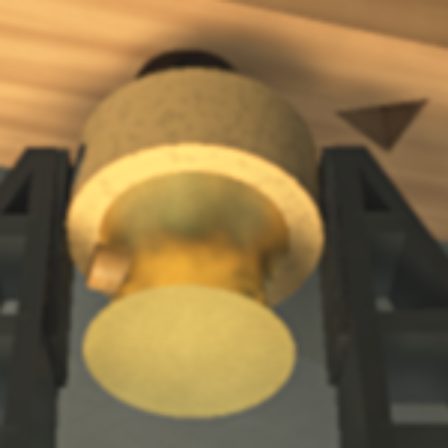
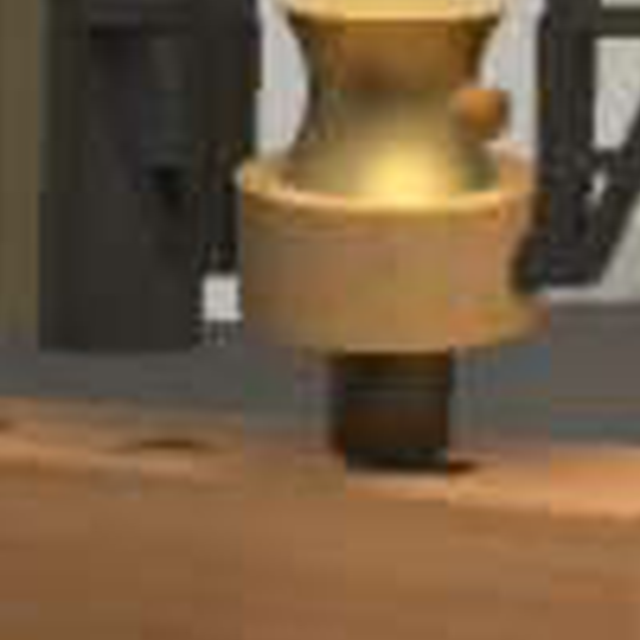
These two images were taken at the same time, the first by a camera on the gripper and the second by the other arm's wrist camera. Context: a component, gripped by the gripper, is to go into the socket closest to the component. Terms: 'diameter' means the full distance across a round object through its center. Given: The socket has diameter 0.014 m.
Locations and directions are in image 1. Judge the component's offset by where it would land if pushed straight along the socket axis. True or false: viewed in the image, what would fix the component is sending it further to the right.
False

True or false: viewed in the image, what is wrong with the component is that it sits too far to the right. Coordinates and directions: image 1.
True

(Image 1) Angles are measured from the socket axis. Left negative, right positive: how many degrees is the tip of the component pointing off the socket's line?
2°

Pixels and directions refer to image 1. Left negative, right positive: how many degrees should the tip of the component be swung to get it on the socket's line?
-2°

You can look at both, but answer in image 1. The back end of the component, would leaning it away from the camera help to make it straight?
Yes
